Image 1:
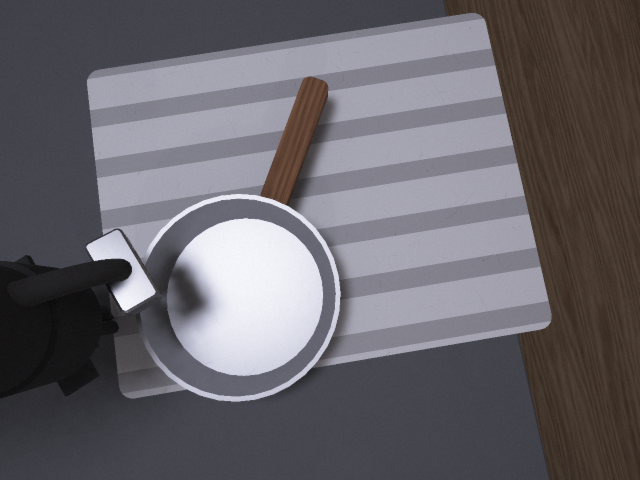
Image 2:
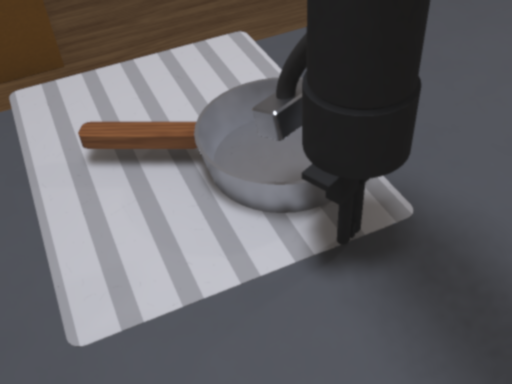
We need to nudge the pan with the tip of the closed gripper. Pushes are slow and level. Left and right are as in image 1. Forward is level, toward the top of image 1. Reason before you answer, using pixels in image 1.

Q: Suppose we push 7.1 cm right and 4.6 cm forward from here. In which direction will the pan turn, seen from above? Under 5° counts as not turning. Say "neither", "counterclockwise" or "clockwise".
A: Center of mass: (246, 286)
Path: (108, 319) to (197, 262)
Looking along the push, its line passes 4.0 cm left of the center of mass.
Pushing on the left turns it clockwise.
Answer: clockwise
